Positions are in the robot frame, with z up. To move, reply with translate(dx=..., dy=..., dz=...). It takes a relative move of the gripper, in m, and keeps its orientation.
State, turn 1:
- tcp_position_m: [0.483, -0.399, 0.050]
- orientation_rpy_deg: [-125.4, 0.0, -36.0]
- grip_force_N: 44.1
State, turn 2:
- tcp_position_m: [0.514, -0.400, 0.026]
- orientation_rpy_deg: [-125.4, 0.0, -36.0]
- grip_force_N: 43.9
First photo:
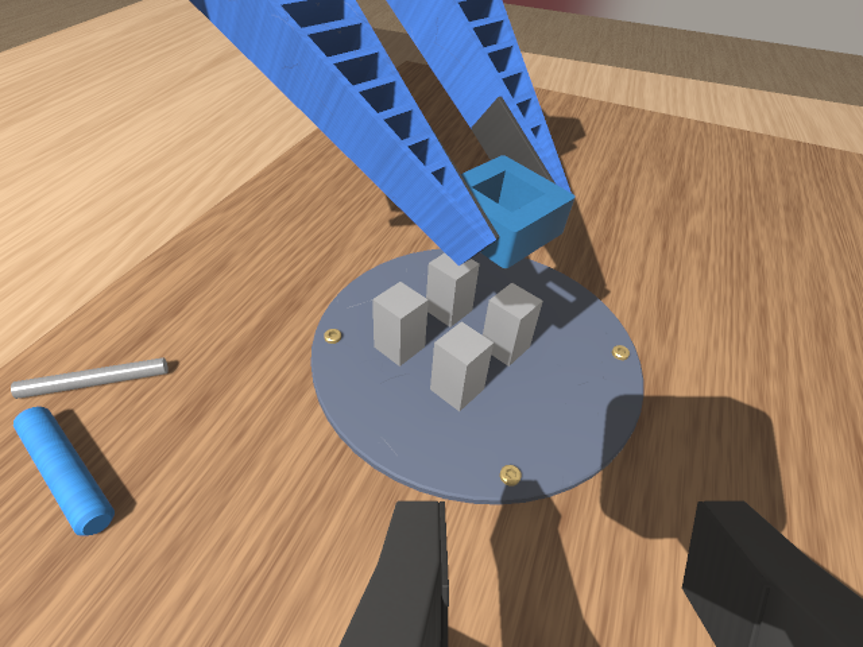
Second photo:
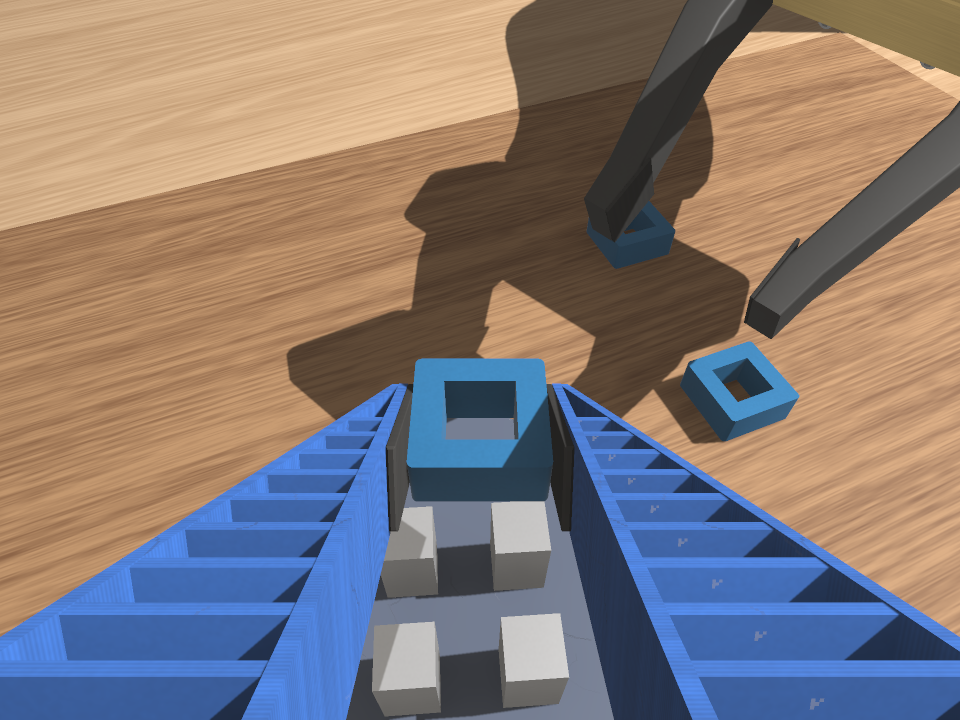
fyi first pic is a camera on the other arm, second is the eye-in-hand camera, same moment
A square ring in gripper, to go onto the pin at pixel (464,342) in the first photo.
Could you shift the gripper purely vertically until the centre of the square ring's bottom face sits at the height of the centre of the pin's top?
translate(dx=0.000, dy=0.000, dz=-0.041)
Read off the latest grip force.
43.9 N
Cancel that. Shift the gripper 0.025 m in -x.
translate(dx=-0.025, dy=0.000, dz=0.000)
